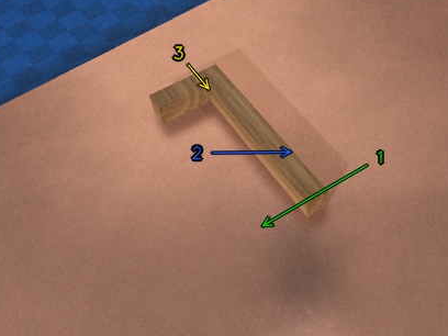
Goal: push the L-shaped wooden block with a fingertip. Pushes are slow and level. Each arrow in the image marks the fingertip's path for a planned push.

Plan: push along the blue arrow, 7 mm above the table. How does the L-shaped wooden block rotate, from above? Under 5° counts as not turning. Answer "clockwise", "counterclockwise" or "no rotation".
counterclockwise
